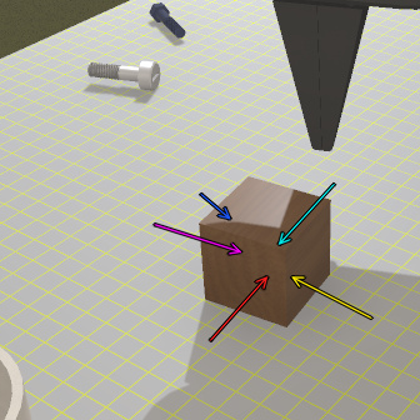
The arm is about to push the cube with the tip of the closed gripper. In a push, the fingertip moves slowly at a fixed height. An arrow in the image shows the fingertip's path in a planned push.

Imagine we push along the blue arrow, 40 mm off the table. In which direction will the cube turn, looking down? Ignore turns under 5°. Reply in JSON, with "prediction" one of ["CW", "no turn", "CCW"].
{"prediction": "CCW"}
